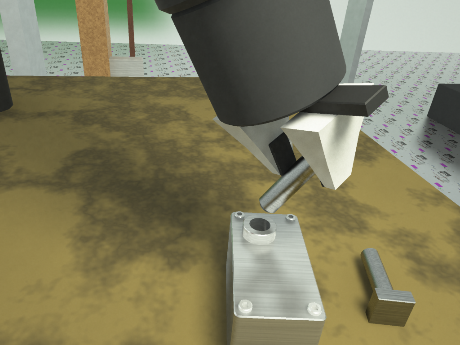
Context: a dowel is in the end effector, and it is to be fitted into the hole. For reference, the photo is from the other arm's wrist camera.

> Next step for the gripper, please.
Tilt the dowel's top 33° left, pivoting on its lower end. Move the dowel 1.6 mm left and 5.1 mm towards the camera. Then slide it straight in.
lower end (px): [265, 206]
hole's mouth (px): [259, 224]
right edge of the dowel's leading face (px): [270, 211]
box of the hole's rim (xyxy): [249, 218, 270, 231]
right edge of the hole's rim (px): [270, 226]
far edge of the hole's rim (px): [260, 218]
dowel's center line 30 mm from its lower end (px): [298, 174]
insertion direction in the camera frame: [-0.07, 0.86, 0.50]
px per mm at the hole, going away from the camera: 1.0
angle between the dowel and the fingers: 59°
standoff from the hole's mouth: 9.8 mm
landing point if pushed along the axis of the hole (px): [263, 219]
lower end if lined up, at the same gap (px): [261, 211]
